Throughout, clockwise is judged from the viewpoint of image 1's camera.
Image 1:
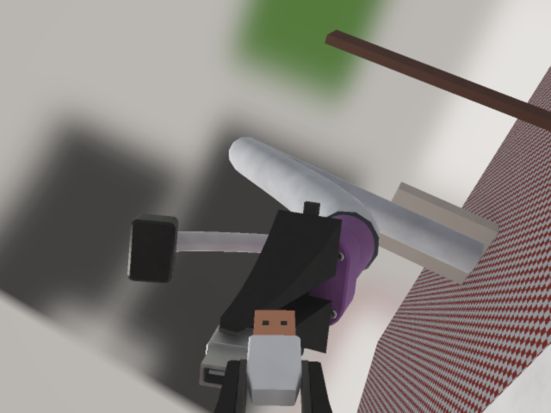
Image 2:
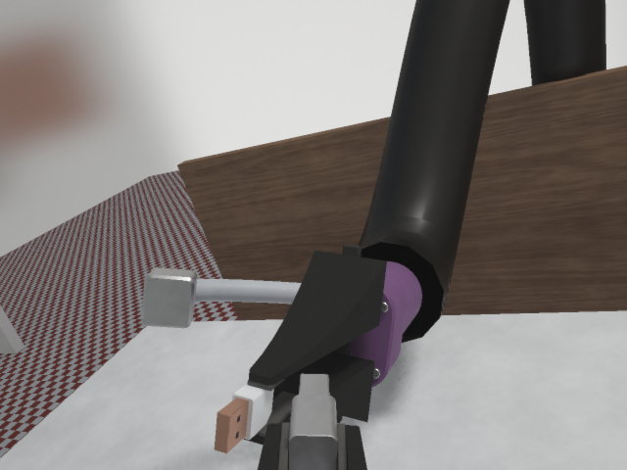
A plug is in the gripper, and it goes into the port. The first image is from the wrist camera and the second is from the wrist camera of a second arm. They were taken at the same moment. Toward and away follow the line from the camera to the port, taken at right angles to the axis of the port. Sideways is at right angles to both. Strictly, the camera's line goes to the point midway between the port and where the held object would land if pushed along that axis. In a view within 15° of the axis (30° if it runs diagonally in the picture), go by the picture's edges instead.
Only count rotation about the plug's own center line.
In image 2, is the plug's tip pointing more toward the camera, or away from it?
toward
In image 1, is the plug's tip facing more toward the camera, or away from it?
away
